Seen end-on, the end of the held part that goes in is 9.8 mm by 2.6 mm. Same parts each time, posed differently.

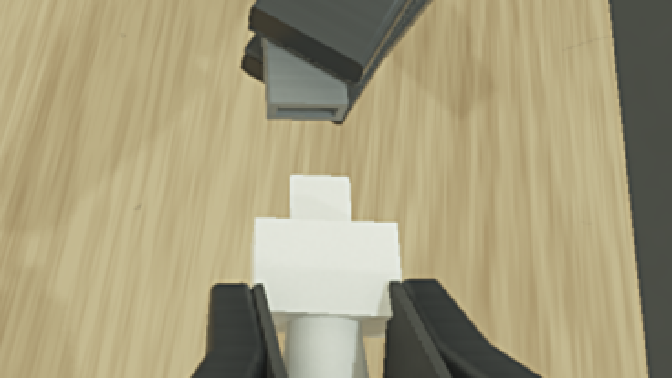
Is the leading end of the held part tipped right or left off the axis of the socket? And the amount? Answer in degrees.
Right, 3 degrees

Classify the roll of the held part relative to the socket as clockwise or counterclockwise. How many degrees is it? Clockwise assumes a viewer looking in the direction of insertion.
Counterclockwise, 3 degrees

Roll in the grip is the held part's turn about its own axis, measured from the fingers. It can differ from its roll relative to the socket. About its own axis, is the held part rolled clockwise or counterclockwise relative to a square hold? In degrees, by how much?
Counterclockwise, 3 degrees

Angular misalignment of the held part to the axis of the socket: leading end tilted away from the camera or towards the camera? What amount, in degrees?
Towards, 2 degrees

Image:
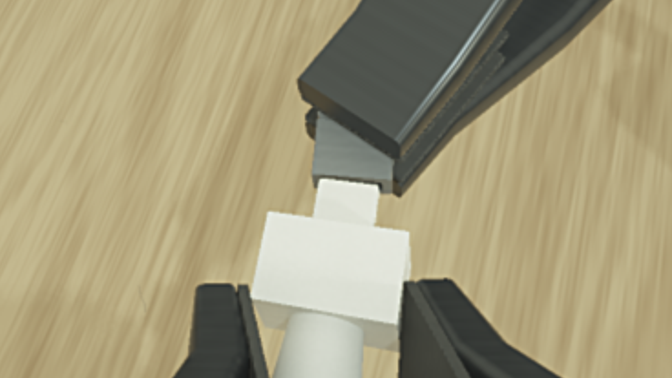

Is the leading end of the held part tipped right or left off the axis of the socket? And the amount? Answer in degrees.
Right, 4 degrees

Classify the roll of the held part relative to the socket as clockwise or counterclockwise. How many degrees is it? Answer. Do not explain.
Counterclockwise, 1 degree

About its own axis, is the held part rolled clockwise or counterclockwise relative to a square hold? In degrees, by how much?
Counterclockwise, 15 degrees

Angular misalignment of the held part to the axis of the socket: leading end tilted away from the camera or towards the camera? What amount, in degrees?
0 degrees

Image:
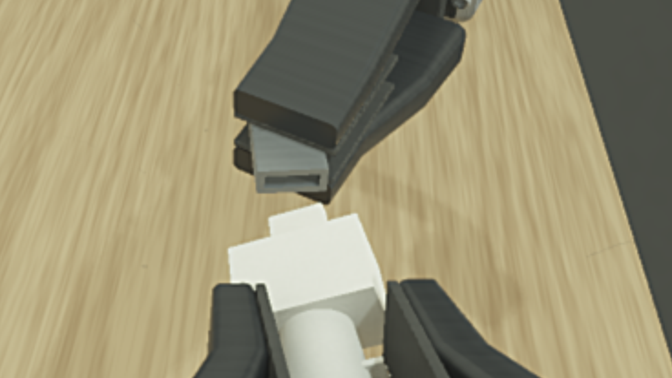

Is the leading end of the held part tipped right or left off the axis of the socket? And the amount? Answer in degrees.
Left, 1 degree

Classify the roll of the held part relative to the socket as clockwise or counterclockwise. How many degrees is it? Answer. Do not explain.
Counterclockwise, 19 degrees

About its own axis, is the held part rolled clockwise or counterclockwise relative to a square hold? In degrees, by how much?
Counterclockwise, 22 degrees

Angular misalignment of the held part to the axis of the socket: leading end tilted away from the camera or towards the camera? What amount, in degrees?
Away, 2 degrees

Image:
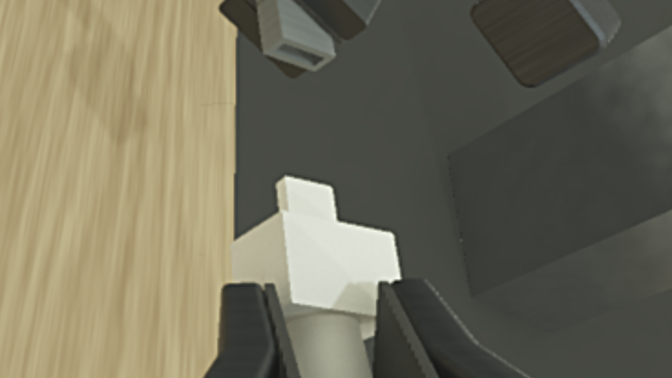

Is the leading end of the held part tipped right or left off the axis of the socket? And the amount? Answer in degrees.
Right, 2 degrees

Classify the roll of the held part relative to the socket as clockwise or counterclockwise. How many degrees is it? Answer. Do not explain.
Counterclockwise, 5 degrees

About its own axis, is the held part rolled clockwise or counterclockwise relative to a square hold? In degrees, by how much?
Clockwise, 28 degrees

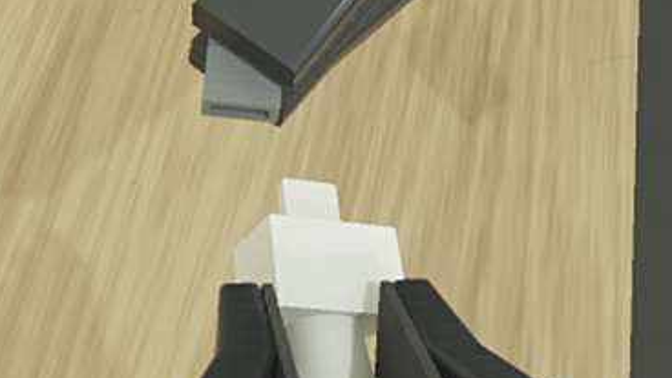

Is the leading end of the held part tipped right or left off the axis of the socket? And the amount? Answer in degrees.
Left, 8 degrees

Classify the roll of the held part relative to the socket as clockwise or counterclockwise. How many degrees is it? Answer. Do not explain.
Clockwise, 18 degrees

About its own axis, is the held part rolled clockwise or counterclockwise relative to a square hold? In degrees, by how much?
Clockwise, 18 degrees

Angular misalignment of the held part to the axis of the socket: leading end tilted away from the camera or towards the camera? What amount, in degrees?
Away, 3 degrees

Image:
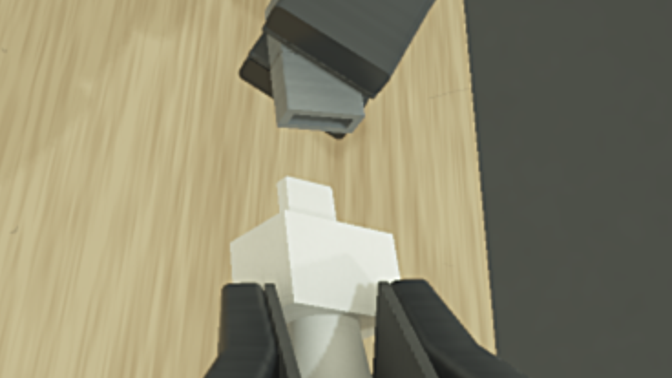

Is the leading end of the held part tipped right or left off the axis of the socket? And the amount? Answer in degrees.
0 degrees

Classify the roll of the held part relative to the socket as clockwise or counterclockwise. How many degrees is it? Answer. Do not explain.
Clockwise, 18 degrees

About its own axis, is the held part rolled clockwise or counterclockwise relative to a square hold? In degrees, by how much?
Clockwise, 30 degrees

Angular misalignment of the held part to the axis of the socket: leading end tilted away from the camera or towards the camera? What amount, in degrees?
0 degrees
